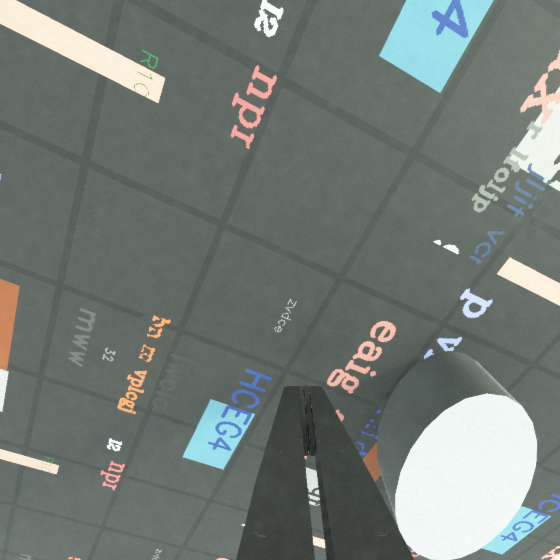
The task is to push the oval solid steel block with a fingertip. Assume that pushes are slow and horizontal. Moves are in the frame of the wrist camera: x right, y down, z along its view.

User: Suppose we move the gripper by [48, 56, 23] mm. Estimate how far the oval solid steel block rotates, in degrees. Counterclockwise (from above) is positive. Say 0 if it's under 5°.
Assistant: 22
